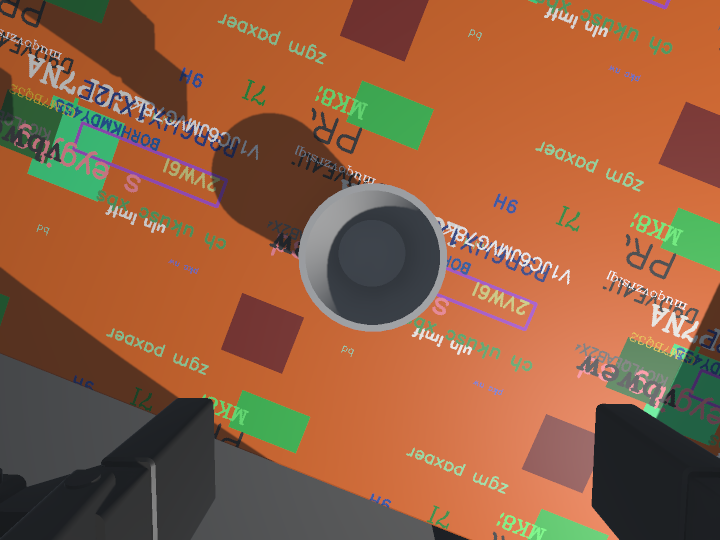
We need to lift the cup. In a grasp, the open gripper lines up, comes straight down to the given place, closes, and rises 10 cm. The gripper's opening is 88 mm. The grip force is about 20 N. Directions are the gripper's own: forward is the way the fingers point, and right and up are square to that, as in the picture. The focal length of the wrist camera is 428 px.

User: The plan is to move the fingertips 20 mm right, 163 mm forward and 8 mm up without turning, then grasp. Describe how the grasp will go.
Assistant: A finger hits the cup on the way in.

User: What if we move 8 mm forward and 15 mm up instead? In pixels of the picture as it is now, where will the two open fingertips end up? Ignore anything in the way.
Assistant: (225, 376) and (578, 380)

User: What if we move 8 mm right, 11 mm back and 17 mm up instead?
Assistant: (231, 397) and (661, 403)

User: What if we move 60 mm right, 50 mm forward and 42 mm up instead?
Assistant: (438, 261) and (700, 263)
